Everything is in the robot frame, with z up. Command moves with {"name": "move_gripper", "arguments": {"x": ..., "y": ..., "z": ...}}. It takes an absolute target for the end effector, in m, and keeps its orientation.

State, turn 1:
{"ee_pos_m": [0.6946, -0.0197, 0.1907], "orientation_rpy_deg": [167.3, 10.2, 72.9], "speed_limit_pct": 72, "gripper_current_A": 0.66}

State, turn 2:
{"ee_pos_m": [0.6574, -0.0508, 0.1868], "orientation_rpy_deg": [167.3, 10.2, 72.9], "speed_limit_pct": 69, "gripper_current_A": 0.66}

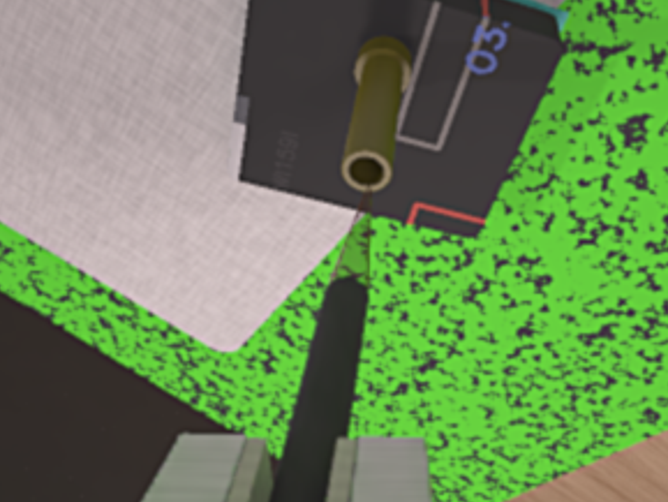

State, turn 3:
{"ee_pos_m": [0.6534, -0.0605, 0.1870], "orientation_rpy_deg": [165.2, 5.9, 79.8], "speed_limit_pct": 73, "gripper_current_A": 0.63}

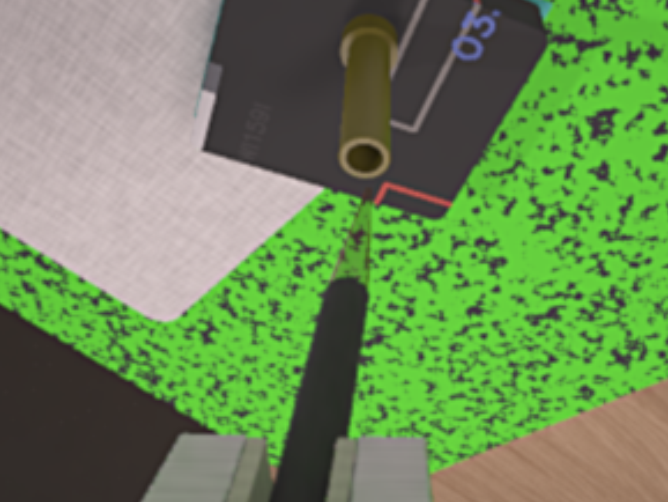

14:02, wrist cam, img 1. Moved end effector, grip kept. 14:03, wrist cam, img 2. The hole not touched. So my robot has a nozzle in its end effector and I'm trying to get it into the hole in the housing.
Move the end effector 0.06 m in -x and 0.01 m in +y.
{"name": "move_gripper", "arguments": {"x": 0.5934, "y": -0.0505, "z": 0.1870}}

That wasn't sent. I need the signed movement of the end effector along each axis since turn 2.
[-0.0040, -0.0097, 0.0002]

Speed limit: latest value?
73%
